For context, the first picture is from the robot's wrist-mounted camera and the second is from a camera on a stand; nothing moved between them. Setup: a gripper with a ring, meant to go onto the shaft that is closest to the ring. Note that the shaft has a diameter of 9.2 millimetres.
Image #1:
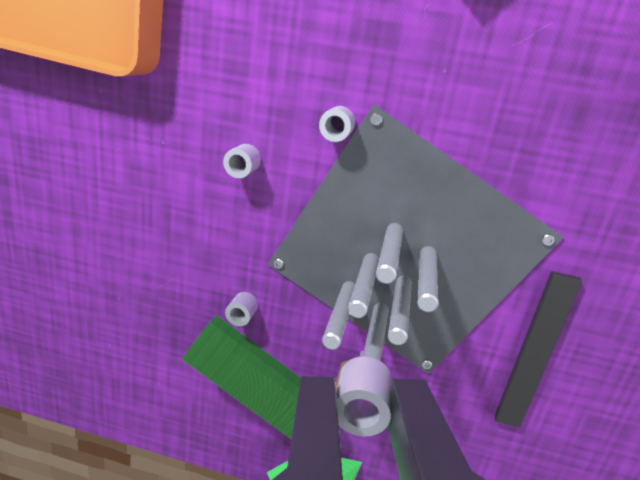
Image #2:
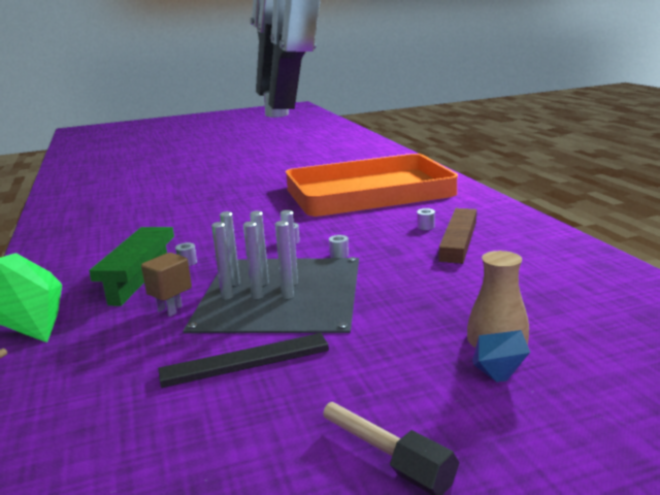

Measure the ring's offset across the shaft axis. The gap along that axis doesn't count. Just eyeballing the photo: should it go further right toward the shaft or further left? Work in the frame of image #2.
It should go further right.
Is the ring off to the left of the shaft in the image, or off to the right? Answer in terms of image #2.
It's off to the left.
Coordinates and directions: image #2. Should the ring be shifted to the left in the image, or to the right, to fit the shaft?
It should be shifted to the right.
